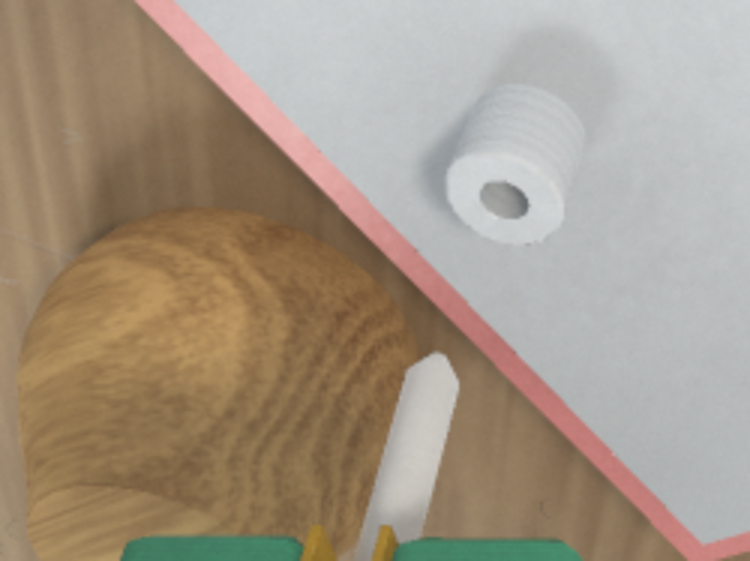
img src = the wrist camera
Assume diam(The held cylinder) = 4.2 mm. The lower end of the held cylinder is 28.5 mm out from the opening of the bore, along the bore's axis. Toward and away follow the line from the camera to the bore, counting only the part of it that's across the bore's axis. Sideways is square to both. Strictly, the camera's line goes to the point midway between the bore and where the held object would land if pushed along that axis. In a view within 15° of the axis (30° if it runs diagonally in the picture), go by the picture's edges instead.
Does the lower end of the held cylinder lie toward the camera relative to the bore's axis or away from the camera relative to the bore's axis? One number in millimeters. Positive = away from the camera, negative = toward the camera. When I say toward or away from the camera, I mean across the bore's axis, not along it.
-8.4

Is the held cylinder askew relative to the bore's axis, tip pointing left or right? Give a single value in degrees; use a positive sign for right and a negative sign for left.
-4

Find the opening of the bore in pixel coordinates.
(503, 201)

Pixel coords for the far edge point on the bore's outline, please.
(497, 218)

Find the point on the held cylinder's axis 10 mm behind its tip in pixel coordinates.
(413, 450)

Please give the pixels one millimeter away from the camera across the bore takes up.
7.6

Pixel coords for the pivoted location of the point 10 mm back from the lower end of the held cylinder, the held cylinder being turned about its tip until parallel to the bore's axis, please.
(405, 450)

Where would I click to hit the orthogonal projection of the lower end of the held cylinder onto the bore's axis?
(424, 421)

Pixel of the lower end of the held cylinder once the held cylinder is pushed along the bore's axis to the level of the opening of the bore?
(520, 136)
